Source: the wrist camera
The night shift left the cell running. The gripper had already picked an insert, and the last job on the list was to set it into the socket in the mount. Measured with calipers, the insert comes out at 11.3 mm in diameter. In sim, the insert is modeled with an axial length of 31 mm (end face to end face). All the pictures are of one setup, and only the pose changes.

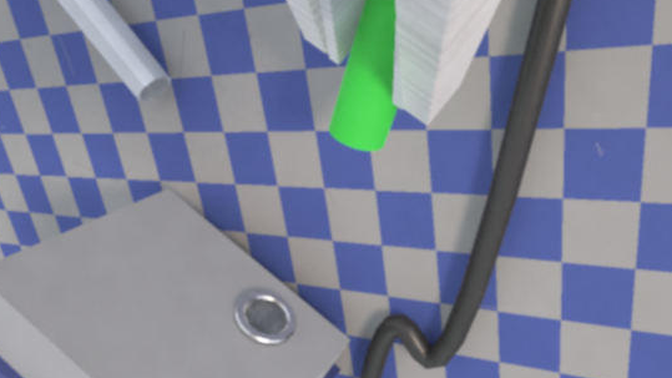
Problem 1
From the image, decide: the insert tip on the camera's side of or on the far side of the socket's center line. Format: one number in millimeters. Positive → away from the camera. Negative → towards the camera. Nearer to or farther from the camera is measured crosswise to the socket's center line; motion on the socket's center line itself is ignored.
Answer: -5.6

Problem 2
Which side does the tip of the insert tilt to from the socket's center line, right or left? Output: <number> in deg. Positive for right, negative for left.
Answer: +10

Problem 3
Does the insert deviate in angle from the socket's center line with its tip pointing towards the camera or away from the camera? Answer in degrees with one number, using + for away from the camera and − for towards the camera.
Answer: -2

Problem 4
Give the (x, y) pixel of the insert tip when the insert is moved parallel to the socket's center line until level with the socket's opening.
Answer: (253, 326)

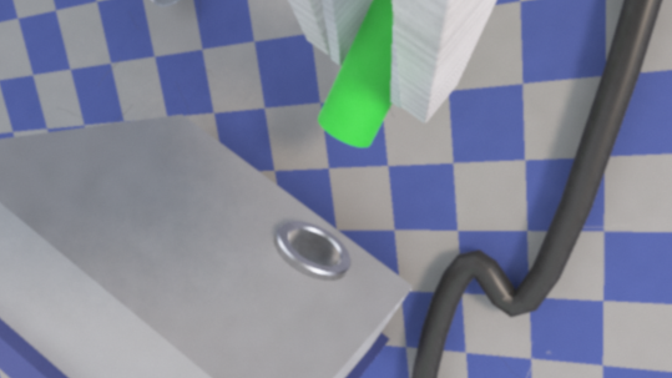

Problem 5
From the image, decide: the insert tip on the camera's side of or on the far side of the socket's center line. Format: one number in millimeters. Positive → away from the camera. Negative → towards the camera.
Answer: +1.5

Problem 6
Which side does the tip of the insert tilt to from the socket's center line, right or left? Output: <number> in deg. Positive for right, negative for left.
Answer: +1

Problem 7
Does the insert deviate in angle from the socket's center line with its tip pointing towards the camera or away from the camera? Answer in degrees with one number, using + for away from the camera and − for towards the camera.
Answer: +1

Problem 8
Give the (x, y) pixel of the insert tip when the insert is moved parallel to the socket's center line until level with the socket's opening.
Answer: (292, 229)

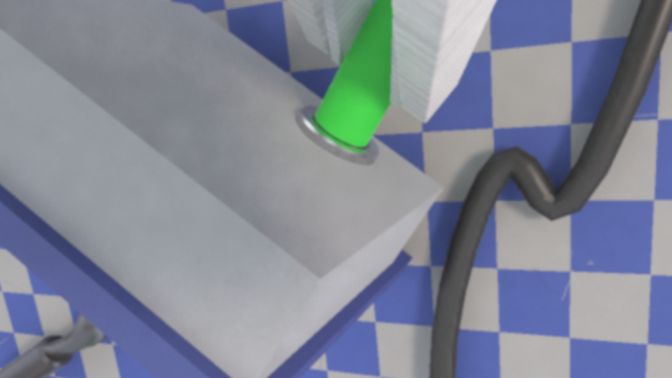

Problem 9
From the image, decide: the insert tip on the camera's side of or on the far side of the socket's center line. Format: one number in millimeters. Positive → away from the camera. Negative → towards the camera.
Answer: 0.0

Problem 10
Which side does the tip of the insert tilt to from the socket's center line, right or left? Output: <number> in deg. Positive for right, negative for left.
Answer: 0

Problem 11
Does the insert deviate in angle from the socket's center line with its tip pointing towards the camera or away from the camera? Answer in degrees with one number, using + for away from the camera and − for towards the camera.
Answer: 0

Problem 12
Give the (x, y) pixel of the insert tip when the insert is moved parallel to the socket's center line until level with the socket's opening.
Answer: (341, 129)
